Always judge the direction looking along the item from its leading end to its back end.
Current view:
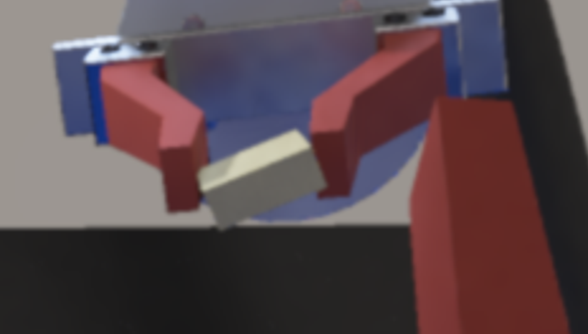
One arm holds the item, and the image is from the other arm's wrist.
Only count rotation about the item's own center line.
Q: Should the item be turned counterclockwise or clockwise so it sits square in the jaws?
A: Clockwise
